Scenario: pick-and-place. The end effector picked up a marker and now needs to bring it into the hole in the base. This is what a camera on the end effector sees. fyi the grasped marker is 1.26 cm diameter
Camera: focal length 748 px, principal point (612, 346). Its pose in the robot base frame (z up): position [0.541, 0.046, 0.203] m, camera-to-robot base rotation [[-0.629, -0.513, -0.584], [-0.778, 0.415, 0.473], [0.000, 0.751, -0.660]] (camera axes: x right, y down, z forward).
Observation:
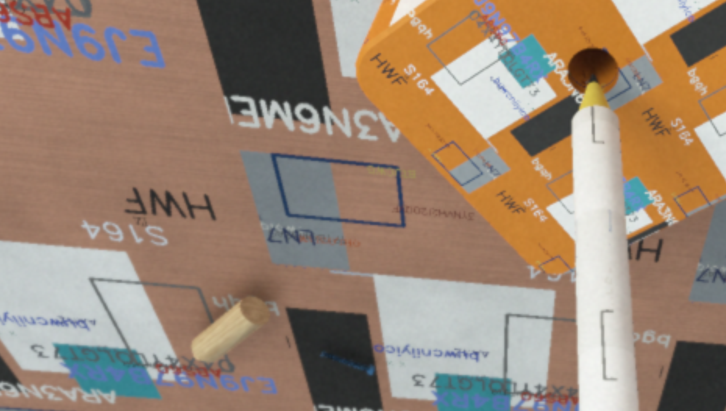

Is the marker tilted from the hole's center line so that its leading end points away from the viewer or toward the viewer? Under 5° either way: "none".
Toward

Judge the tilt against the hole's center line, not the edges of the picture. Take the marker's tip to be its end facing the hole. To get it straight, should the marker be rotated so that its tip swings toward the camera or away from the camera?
Away from the camera

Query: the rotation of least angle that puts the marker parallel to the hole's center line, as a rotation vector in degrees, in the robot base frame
[6, 11, 0]

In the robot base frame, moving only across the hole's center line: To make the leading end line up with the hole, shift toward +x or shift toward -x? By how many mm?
+x, 0.7 mm

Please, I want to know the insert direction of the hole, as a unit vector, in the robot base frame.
[0.00, 0.00, -1.00]

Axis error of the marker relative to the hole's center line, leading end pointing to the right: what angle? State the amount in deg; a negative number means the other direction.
-3

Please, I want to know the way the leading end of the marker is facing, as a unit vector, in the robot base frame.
[0.19, -0.10, -0.98]

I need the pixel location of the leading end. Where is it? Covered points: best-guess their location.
(593, 76)

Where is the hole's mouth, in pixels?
(593, 72)

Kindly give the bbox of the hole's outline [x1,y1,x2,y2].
[567, 47, 619, 96]

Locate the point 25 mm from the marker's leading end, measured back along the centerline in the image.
(596, 142)

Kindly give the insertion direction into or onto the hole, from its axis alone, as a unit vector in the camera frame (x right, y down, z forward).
[0.00, -0.75, 0.66]

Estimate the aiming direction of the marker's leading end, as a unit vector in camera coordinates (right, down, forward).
[-0.05, -0.87, 0.49]

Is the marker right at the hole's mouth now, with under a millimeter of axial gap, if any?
Yes

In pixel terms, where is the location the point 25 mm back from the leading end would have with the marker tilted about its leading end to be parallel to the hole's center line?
(591, 126)

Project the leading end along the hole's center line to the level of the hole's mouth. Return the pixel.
(593, 75)
